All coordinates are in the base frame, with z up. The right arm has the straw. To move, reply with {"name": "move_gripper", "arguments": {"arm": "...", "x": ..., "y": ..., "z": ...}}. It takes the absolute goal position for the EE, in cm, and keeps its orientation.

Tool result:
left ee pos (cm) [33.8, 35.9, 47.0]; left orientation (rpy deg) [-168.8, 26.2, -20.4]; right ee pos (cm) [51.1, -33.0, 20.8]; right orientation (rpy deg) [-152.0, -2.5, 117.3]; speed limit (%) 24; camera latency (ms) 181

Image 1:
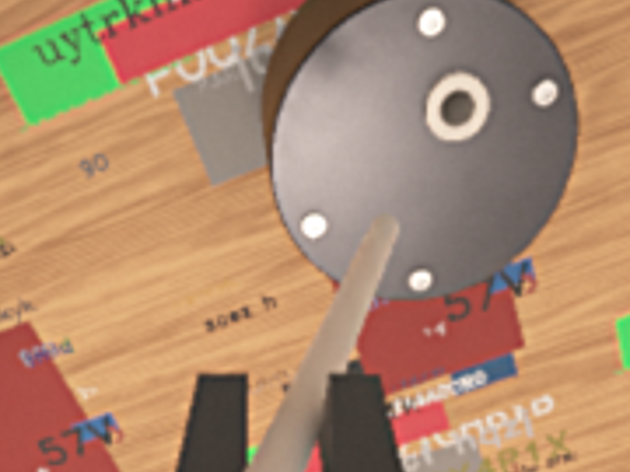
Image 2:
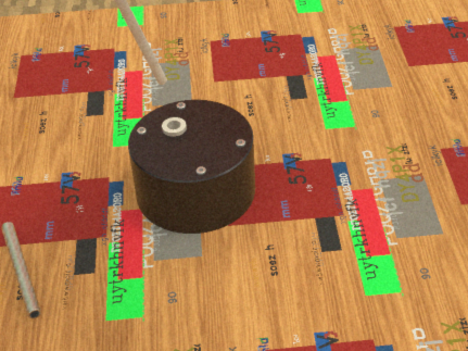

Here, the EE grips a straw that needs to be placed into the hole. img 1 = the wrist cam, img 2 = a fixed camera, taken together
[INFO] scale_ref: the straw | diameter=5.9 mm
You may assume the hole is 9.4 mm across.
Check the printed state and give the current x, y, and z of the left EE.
[33.8, 35.9, 47.0]

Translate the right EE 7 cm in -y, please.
{"name": "move_gripper", "arguments": {"arm": "right", "x": 51.1, "y": -40.0, "z": 20.8}}
